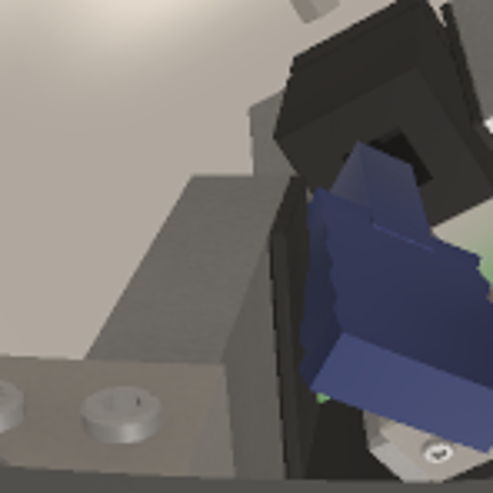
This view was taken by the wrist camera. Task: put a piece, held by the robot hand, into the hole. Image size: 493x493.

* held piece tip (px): (370, 176)
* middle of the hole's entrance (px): (387, 167)
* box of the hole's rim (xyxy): [341, 126, 433, 208]
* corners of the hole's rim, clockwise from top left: (341, 156), (399, 126), (433, 178), (376, 208)
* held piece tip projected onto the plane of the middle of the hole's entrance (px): (371, 163)
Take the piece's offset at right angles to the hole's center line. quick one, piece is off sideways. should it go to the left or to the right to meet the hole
to the right
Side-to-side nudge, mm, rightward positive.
1.8 mm
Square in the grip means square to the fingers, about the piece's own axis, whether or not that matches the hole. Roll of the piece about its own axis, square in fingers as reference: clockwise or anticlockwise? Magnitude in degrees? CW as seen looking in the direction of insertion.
30° clockwise
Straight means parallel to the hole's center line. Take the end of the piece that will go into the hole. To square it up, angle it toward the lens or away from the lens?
Toward the lens
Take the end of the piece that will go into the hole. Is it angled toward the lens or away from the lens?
Away from the lens
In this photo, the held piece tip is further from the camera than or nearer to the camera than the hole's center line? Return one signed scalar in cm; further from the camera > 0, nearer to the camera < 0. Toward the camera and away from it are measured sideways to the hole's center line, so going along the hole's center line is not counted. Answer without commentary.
-0.04
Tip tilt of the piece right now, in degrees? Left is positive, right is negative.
+7°
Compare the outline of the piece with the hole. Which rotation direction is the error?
Counterclockwise
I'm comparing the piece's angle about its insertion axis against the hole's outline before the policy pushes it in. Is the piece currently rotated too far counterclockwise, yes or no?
Yes.
